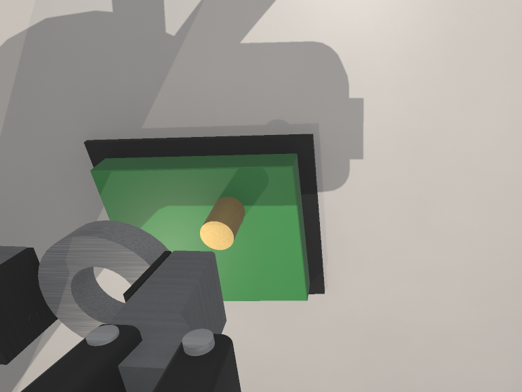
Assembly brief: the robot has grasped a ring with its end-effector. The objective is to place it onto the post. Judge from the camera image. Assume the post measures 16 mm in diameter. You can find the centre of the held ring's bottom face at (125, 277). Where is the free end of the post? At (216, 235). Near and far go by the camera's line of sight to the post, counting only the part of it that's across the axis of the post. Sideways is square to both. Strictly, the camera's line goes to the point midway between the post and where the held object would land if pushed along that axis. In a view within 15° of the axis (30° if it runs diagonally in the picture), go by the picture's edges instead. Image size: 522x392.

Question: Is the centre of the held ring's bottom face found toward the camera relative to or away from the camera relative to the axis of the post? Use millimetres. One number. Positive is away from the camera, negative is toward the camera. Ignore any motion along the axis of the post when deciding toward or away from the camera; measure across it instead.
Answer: -36.7
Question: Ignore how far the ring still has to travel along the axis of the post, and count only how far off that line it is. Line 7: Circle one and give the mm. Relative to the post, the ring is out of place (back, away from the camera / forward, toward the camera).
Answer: Forward, toward the camera, 36.7 mm
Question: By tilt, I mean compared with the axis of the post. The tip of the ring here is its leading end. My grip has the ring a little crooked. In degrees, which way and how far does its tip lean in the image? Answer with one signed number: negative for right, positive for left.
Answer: -6°
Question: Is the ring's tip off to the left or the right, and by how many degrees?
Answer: The right, 6°
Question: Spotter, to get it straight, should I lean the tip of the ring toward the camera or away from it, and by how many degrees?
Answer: Toward the camera, 4°
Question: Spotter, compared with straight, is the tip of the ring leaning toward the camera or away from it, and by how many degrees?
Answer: Away from the camera, 4°
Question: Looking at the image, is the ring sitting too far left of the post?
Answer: Yes
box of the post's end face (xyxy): [200, 221, 233, 249]
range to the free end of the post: 21.0 cm
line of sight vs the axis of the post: 37°
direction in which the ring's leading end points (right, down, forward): [0.09, -0.47, 0.88]
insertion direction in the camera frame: [0.04, -0.58, 0.82]
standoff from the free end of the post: 84.3 mm
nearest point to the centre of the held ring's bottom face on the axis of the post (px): (144, 380)
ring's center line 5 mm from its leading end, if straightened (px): (116, 289)
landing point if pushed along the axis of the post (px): (214, 153)
